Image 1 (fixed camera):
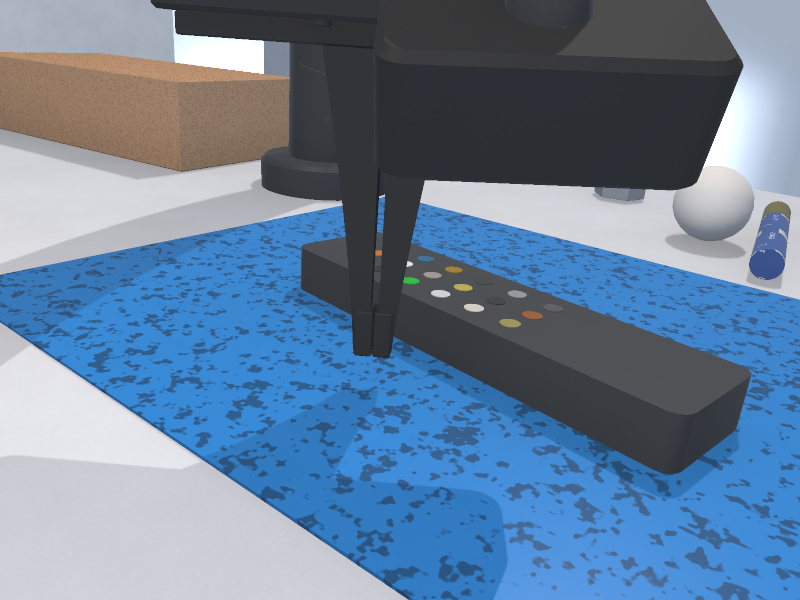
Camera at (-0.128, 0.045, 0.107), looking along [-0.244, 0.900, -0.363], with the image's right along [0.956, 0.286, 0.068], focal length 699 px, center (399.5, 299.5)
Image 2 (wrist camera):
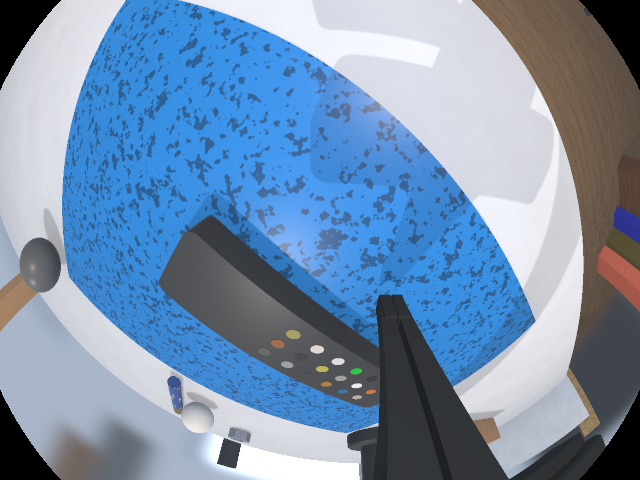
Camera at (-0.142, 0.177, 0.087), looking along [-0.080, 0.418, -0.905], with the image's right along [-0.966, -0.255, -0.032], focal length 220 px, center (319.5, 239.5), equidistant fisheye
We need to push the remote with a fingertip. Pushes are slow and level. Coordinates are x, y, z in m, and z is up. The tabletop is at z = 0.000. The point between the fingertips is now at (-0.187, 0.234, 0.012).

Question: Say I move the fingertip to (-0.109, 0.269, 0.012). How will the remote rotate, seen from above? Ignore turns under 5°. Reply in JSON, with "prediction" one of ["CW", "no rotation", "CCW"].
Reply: {"prediction": "CCW"}

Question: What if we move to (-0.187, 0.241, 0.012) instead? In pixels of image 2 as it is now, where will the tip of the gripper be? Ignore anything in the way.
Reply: (382, 313)

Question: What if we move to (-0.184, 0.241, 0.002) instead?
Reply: (373, 297)
